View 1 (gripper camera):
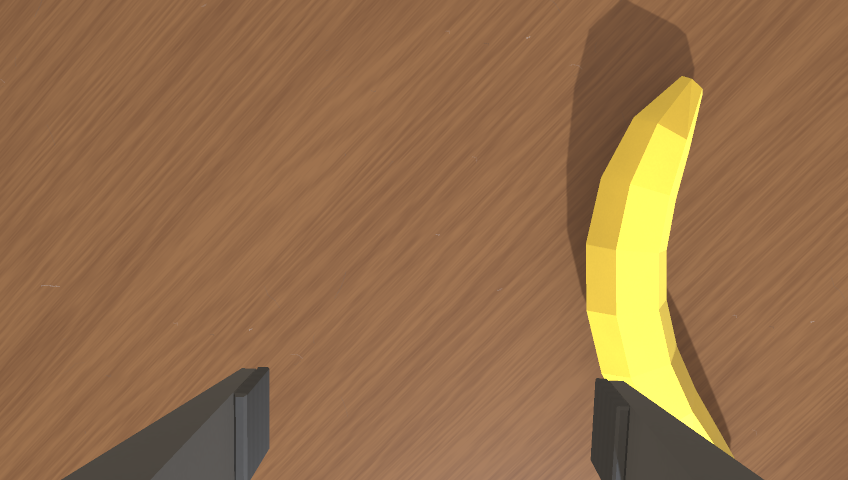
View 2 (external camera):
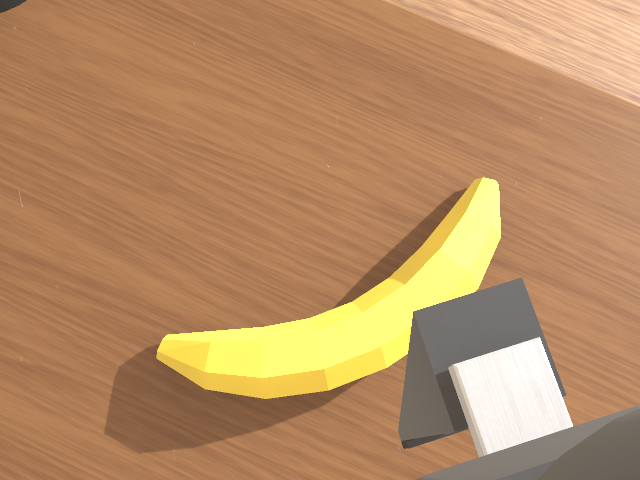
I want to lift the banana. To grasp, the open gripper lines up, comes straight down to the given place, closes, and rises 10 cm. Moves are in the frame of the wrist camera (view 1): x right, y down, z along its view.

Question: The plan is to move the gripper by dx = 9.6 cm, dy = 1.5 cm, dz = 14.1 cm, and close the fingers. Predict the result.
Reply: It slips out of the fingers as they lift.

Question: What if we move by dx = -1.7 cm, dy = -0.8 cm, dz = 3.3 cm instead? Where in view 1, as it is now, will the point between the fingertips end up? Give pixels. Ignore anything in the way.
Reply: (363, 345)

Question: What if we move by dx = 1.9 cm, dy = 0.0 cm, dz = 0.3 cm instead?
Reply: (525, 409)
